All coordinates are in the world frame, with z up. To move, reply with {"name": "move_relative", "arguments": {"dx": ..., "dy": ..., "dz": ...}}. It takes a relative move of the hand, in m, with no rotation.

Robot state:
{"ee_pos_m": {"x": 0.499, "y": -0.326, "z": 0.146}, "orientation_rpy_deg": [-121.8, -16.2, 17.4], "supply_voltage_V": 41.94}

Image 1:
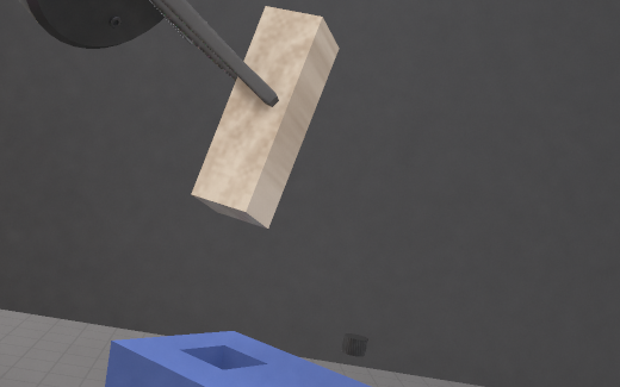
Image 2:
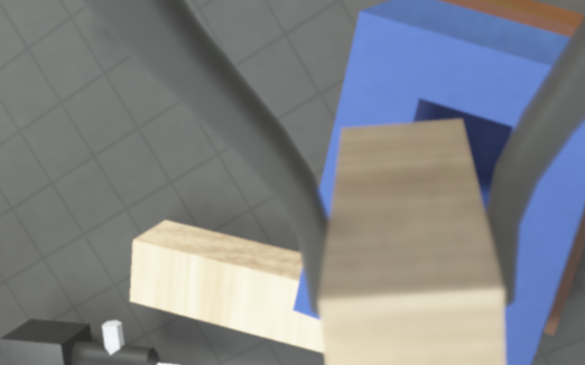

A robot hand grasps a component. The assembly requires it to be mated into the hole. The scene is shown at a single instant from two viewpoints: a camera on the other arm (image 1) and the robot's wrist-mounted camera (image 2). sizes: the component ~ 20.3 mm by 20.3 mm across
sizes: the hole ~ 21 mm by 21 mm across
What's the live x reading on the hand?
0.499

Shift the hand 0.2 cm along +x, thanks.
{"name": "move_relative", "arguments": {"dx": 0.002, "dy": 0.000, "dz": 0.000}}
